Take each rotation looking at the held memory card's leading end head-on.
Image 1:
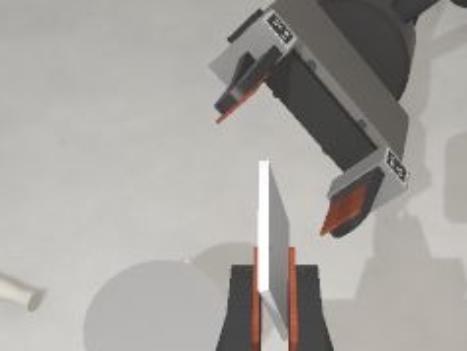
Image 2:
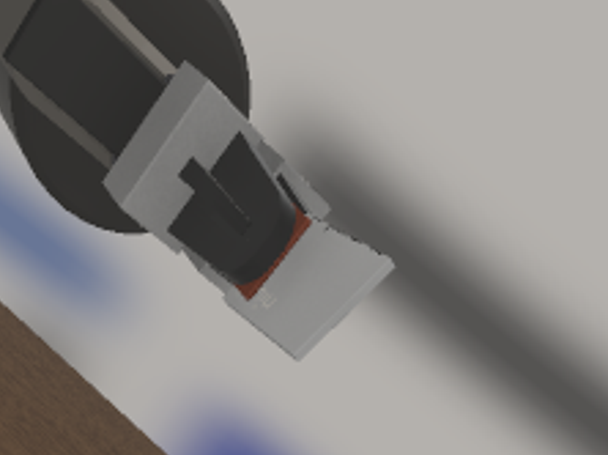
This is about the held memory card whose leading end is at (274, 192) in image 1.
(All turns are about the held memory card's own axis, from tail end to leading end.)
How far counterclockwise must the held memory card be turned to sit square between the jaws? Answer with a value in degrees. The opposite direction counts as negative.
12
